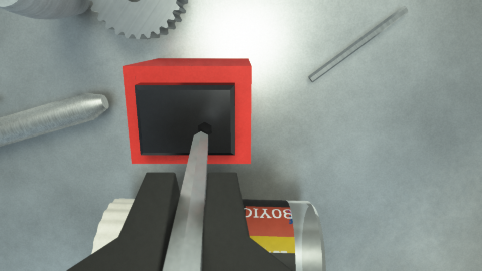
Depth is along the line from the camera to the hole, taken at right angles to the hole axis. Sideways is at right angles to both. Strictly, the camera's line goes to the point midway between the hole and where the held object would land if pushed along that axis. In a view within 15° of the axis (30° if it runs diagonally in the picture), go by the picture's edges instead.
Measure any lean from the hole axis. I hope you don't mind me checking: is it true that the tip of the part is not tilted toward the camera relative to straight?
Yes
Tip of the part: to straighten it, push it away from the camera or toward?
Toward
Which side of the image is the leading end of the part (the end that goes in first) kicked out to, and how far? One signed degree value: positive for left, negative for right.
4°
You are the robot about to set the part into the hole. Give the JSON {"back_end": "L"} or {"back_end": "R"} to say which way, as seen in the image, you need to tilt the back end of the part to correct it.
{"back_end": "L"}
